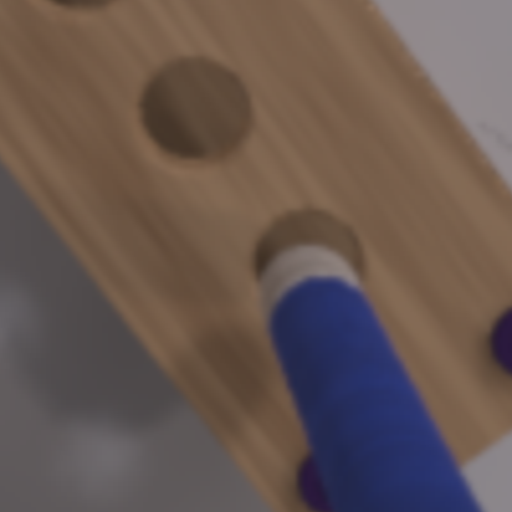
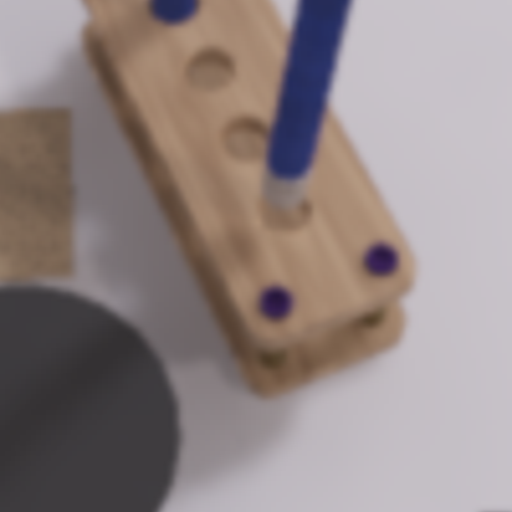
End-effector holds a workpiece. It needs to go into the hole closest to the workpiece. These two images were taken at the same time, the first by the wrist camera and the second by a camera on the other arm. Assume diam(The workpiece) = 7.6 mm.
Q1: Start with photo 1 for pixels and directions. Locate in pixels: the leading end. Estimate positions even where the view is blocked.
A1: [306, 292]
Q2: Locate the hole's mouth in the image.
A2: [305, 267]
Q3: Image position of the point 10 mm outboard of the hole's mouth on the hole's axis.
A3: [310, 297]
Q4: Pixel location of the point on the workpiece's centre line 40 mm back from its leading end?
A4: [376, 447]
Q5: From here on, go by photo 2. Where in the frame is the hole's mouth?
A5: [282, 209]
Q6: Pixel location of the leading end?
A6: [282, 190]
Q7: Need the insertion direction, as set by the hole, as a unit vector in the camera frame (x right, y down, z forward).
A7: [0.02, 0.48, 0.88]
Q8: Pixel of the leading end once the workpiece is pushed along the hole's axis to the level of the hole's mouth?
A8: [281, 210]
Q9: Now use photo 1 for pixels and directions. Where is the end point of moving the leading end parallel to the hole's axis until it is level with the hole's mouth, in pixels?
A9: [303, 270]
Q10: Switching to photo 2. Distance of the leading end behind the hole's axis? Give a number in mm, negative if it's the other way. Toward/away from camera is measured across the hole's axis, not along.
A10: 0
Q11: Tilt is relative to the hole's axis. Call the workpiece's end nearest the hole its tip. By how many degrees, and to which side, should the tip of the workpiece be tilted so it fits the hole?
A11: 3.9° to the right
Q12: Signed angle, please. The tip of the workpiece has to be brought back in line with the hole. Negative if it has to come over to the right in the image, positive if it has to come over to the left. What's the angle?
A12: -3.9°
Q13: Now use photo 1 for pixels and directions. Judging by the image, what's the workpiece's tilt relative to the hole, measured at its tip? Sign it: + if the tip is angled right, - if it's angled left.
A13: -3.9°
